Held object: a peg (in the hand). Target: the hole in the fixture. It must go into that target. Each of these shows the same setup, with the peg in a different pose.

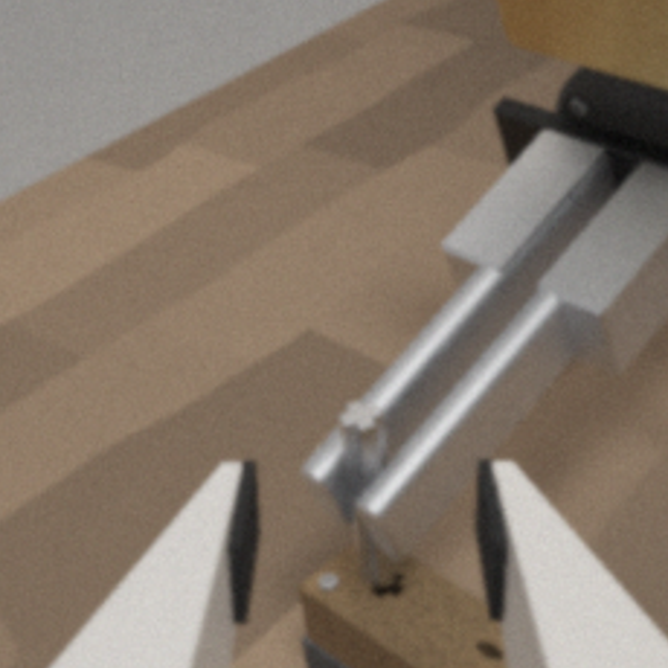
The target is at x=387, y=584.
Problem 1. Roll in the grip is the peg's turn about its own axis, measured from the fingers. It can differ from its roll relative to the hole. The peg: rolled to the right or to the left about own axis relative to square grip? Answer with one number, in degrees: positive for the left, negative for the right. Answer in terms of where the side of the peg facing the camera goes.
25

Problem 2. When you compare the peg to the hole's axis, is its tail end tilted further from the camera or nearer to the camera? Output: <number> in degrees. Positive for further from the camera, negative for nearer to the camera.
0

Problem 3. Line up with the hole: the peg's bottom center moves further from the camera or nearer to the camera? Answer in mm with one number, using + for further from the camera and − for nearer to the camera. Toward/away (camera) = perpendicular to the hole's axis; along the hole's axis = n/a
-1

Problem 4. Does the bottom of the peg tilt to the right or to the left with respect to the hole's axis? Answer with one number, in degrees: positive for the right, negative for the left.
0

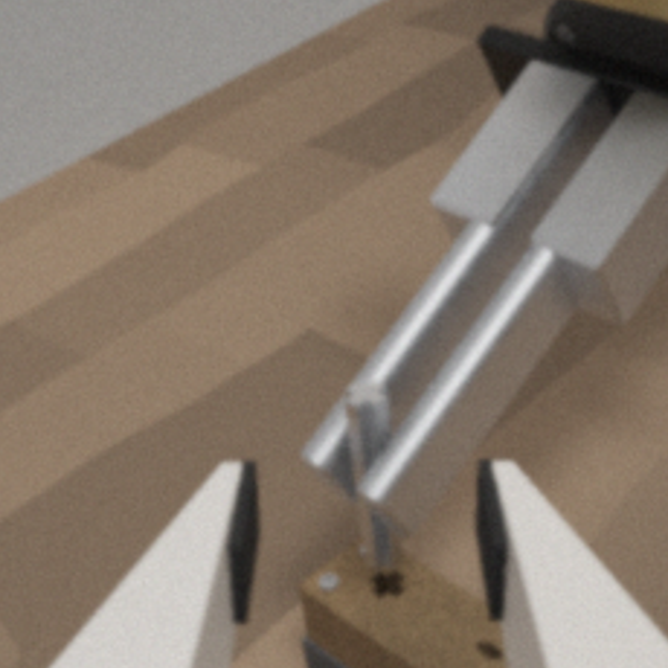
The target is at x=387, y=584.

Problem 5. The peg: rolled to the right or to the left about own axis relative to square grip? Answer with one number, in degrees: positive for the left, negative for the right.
0

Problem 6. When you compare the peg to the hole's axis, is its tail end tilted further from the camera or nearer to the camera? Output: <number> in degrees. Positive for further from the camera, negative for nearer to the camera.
0

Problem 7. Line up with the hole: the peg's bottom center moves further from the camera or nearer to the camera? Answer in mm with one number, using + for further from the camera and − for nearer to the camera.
0

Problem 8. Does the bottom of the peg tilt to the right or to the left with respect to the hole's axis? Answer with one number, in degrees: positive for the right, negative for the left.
0

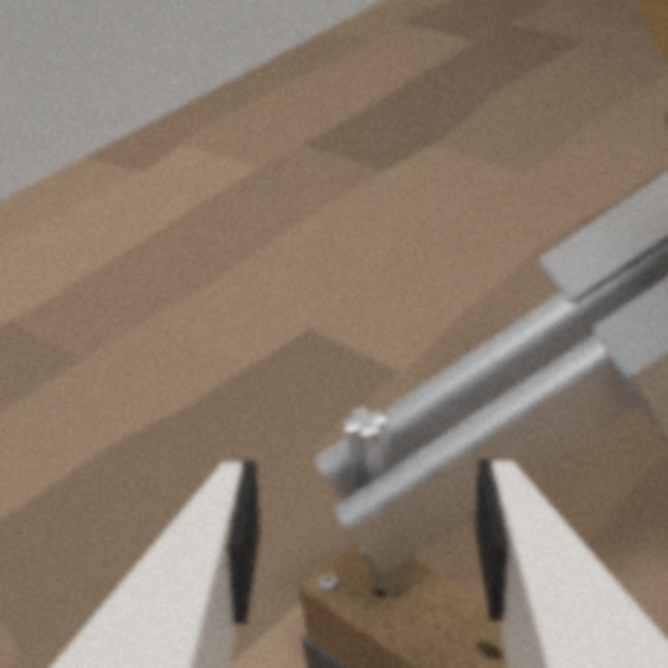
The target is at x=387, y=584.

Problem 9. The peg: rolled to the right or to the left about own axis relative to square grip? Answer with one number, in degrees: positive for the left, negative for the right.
0

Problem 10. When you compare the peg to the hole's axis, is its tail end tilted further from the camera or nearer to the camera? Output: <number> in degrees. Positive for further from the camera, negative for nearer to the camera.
2

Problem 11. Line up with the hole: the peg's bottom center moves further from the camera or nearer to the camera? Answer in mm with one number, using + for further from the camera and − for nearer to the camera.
1

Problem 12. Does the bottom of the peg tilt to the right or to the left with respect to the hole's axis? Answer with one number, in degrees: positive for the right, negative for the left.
2

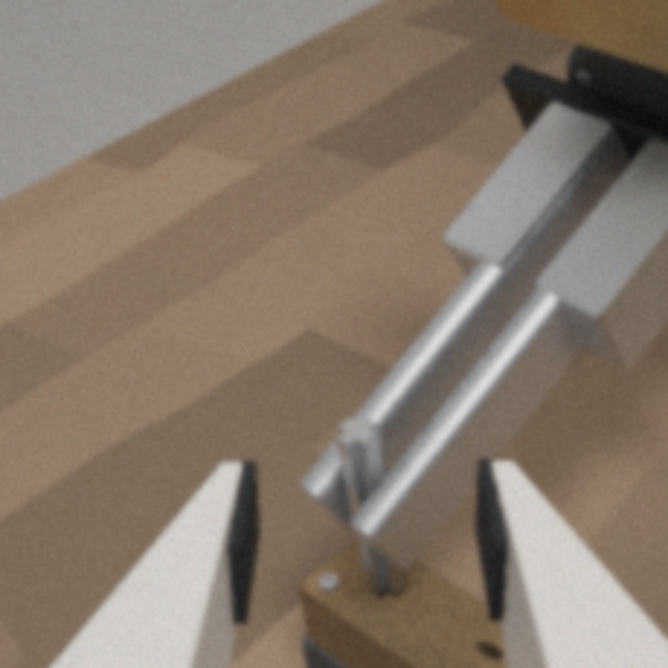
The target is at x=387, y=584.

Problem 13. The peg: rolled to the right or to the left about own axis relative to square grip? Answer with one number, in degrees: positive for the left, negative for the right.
0

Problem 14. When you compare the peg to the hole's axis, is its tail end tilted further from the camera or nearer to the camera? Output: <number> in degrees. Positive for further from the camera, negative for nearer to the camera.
-2

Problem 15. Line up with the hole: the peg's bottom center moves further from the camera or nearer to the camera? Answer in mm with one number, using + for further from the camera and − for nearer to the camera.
0

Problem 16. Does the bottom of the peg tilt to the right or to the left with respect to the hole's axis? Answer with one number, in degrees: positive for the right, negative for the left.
3

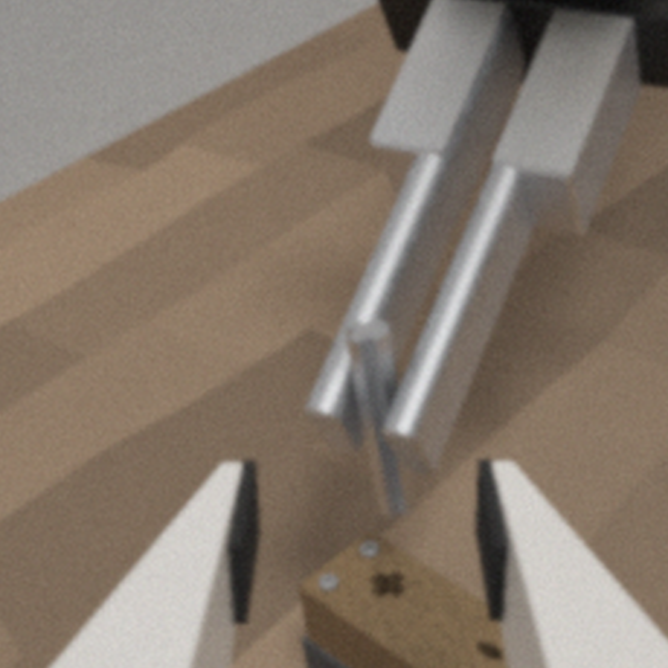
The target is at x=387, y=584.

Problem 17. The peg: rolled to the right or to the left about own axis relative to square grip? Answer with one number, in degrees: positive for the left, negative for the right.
16

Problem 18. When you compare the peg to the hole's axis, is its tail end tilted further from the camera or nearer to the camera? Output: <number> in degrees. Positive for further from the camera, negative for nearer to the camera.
2

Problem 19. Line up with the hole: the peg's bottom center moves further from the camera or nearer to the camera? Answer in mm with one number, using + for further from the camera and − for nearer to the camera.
-6

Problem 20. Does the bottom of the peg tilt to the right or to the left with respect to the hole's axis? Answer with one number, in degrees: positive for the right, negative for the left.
3

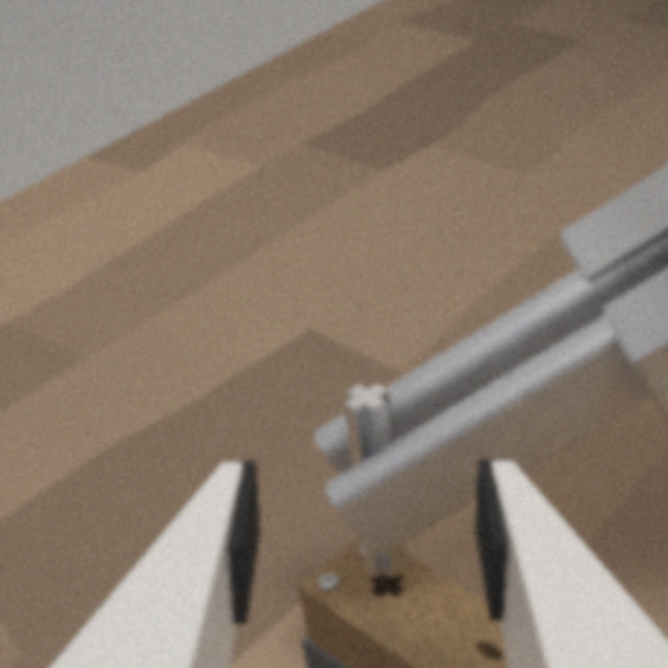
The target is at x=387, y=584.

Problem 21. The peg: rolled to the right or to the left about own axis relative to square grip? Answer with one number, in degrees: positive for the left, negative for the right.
-30

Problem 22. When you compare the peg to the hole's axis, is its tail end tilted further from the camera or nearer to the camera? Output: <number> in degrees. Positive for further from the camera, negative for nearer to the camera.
0

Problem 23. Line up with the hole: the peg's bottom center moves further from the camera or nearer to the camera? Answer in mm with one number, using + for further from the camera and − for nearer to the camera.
5

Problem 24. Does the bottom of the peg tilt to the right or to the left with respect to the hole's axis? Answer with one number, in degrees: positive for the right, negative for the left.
0

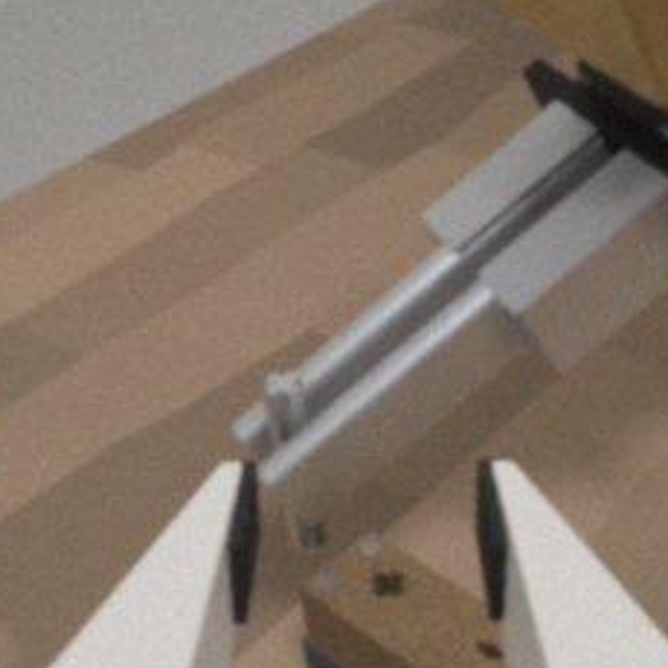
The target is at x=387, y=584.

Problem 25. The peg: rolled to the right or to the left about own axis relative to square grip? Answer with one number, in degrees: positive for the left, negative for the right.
-22

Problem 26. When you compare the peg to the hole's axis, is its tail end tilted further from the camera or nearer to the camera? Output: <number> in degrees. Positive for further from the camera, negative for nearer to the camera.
0

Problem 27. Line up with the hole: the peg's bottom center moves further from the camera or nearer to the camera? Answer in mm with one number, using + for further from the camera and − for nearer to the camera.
-20

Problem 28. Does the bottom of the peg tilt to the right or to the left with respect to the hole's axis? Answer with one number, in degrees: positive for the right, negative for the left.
0
